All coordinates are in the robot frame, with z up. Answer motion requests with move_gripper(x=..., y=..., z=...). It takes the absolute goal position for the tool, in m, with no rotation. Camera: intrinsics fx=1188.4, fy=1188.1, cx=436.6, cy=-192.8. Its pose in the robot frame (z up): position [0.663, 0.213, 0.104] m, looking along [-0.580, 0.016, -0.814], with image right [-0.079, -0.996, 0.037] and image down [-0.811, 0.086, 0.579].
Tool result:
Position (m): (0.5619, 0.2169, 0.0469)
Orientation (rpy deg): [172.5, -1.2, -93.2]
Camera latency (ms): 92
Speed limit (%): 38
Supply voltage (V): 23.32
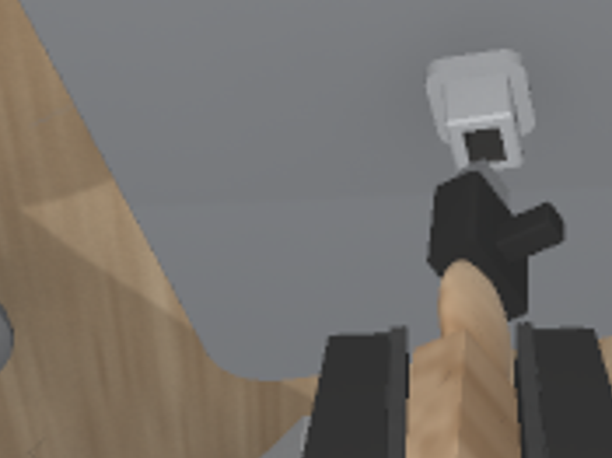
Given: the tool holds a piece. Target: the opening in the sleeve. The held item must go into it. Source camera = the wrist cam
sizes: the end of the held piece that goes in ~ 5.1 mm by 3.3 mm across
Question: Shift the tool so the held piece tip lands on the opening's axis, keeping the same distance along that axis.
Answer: move_gripper(x=0.5553, y=0.2165, z=0.0469)

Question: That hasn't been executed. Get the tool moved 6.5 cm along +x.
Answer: move_gripper(x=0.6269, y=0.2169, z=0.0469)

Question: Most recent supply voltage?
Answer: 23.32 V
